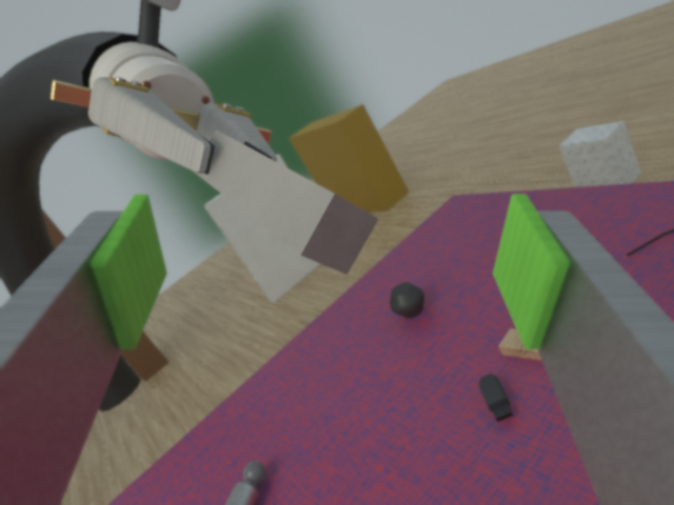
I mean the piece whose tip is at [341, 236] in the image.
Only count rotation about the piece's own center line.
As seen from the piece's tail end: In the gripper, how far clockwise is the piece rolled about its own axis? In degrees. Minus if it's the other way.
-16
